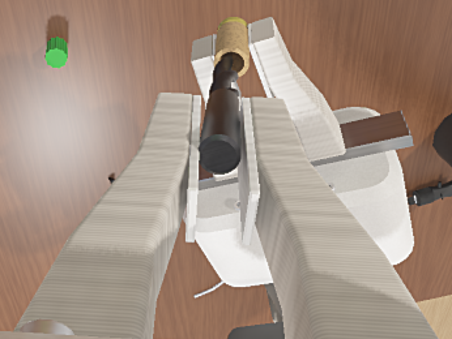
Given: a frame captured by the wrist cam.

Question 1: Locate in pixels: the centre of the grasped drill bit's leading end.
(226, 67)
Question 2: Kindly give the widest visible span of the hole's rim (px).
26 px
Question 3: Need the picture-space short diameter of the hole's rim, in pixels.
23 px
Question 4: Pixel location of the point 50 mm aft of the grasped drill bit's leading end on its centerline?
(222, 117)
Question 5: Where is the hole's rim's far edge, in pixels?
(230, 74)
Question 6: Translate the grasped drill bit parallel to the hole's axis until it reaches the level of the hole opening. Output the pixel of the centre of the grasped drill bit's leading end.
(226, 65)
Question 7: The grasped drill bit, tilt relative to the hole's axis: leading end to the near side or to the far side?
Far side
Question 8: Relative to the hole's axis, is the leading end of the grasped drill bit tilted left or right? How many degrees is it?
0°
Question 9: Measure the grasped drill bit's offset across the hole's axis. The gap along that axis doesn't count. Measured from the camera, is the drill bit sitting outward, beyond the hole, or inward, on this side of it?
Outward
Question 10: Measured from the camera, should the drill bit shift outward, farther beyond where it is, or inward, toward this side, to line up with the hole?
Inward
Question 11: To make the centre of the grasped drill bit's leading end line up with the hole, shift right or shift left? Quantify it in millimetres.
Right, 2 mm
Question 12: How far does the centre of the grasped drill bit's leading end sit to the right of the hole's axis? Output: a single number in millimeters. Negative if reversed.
-2
